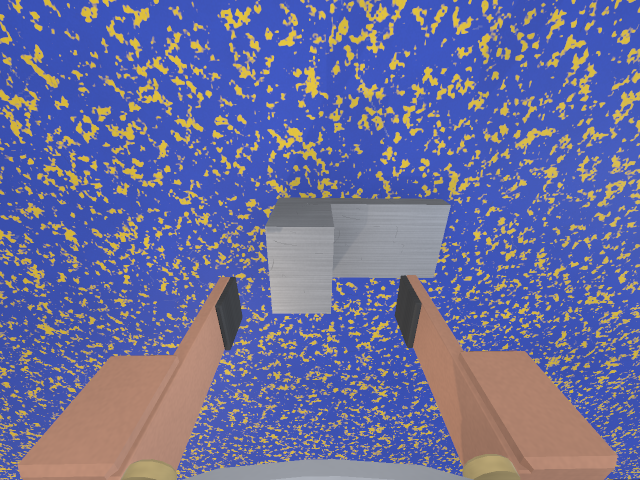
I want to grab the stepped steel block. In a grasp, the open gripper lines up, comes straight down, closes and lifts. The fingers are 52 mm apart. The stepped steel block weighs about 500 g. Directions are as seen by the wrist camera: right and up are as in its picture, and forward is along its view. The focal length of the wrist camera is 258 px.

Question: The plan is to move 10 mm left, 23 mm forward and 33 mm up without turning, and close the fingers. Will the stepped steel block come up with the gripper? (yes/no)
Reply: yes

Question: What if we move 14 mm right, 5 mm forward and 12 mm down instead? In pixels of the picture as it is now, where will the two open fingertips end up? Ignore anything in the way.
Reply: (283, 329) and (432, 327)

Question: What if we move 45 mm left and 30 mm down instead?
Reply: (104, 387) and (262, 385)
